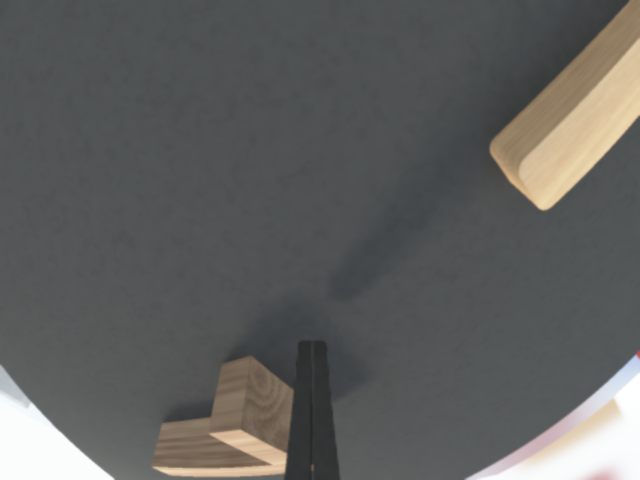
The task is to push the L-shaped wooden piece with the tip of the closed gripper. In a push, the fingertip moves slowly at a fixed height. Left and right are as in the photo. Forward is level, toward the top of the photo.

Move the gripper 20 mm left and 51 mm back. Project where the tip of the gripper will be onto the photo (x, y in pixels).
(271, 410)

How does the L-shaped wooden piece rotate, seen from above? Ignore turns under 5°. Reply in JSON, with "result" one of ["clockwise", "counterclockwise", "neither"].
{"result": "neither"}
